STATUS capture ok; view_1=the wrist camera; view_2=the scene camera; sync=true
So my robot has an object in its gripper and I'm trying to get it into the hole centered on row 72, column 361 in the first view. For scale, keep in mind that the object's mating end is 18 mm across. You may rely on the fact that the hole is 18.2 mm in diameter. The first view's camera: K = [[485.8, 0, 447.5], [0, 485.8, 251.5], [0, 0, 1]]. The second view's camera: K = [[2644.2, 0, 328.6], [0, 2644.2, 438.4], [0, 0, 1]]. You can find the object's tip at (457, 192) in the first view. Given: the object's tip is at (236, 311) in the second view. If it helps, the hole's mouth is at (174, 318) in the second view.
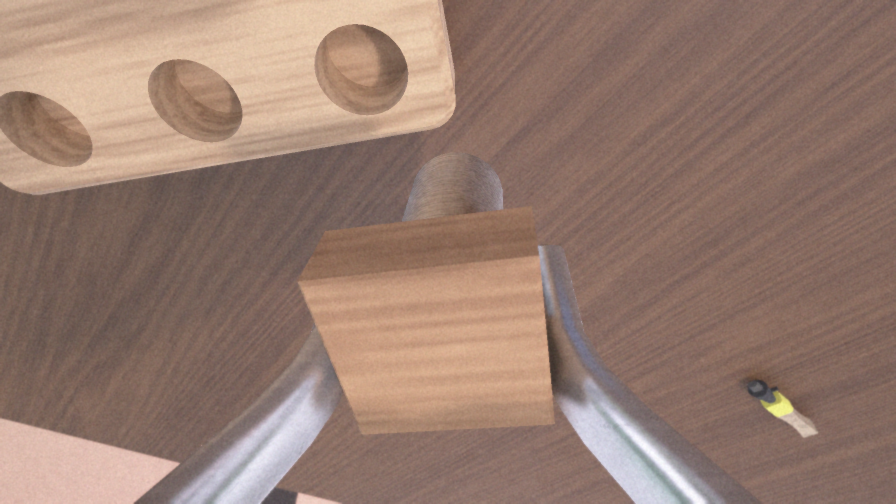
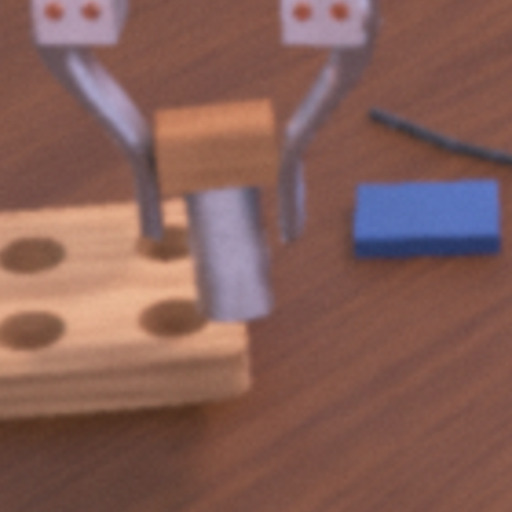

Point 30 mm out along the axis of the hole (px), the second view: (163, 211)

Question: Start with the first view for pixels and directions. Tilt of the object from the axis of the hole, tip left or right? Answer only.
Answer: Right

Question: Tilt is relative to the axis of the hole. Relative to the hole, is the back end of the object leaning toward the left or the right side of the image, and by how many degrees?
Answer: Toward the left side, 6 degrees
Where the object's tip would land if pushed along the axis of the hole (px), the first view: (456, 154)

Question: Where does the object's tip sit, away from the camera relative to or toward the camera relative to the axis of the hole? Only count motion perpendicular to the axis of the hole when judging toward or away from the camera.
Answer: Away
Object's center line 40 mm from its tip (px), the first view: (440, 326)

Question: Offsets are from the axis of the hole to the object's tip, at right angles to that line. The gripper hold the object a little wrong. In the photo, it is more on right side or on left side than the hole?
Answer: Right side

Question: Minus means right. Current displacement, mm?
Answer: -21.3 mm
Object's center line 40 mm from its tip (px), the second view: (216, 148)
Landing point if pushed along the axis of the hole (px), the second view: (240, 361)
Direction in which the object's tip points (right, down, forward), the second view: [0.10, 0.91, 0.40]

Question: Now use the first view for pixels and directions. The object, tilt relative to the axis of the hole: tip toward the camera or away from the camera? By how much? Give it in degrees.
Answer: Away, 10°

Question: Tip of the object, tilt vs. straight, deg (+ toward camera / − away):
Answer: -10°
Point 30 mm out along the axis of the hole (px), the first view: (336, 158)
